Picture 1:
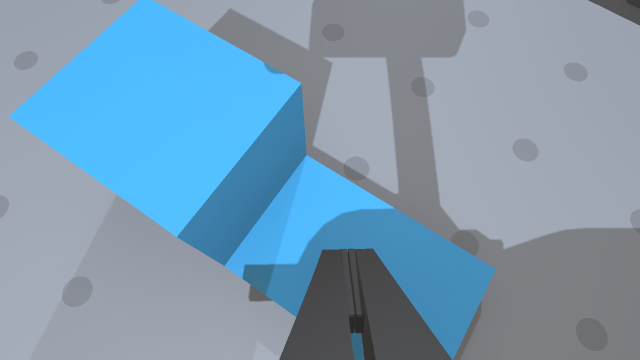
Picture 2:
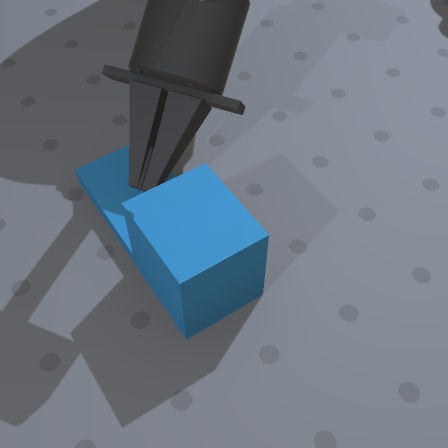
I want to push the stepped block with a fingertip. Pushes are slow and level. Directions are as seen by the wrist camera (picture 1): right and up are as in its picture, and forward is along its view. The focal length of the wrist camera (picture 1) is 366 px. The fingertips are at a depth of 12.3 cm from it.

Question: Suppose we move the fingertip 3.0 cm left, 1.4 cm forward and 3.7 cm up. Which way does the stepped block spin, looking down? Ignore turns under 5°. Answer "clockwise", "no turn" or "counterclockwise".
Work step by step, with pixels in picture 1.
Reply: The push goes from (347, 256) to (264, 150).
In picture 1, it goes mostly up.
The center of mass is at (228, 174). Projected to the push's height, it's at (232, 180).
The push's line passes right of the center of mass.
Pushing up, right of the center of mass, turns it counterclockwise.
Answer: counterclockwise
